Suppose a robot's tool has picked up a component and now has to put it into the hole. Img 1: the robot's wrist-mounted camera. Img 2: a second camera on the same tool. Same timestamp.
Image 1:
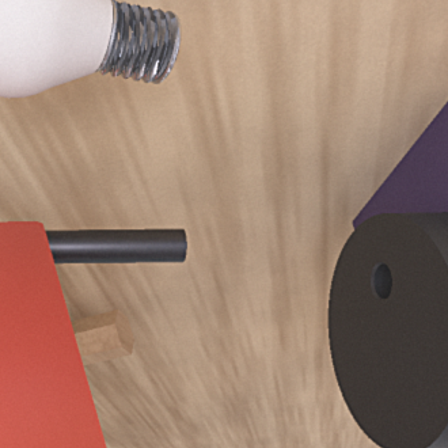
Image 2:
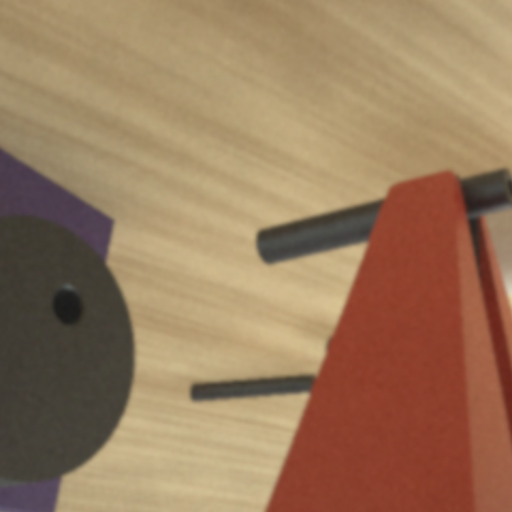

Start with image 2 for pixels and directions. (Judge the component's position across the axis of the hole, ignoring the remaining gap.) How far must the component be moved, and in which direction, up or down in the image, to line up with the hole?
2.6 mm down
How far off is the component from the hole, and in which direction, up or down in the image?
2.6 mm up
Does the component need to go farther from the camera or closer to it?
Closer to the camera, by 7.9 mm.
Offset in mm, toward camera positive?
-7.9 mm
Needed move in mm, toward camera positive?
7.9 mm
